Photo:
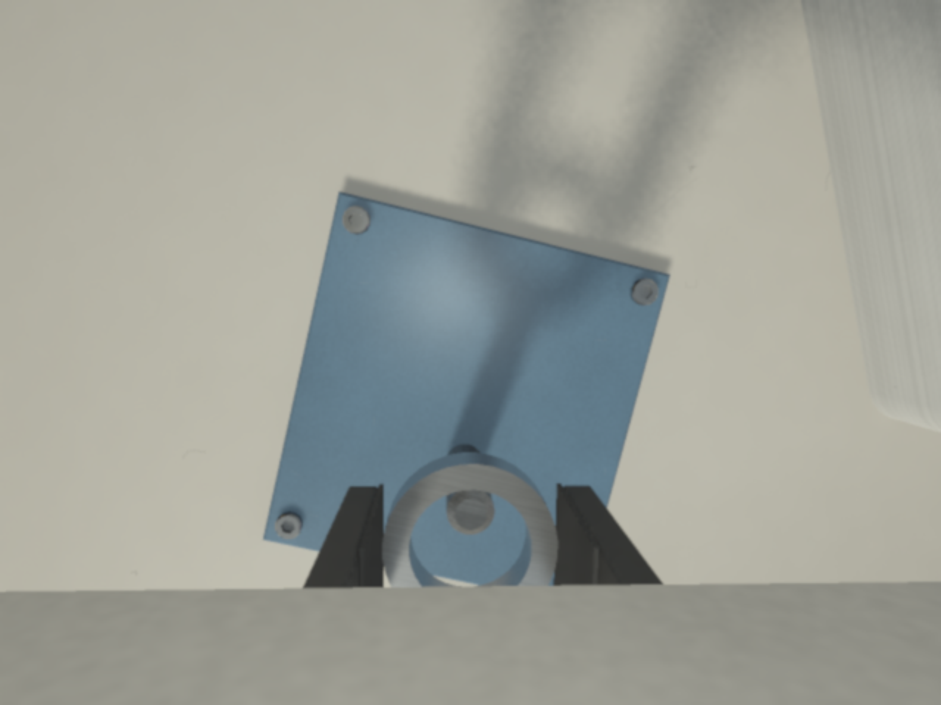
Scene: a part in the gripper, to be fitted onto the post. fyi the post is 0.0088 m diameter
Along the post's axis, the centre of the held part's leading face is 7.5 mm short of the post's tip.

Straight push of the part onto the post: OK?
Yes. It's lined up and straight, so slide it straight on.
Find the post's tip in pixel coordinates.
(470, 514)
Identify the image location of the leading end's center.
(468, 531)
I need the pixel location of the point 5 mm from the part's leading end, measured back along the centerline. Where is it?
(469, 544)
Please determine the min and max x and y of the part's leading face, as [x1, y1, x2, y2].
[386, 452, 549, 609]
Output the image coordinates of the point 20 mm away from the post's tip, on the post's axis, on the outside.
(477, 563)
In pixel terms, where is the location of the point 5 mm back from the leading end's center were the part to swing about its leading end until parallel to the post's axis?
(469, 544)
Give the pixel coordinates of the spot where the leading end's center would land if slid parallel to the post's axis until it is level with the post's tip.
(466, 515)
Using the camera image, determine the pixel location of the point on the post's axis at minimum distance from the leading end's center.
(473, 530)
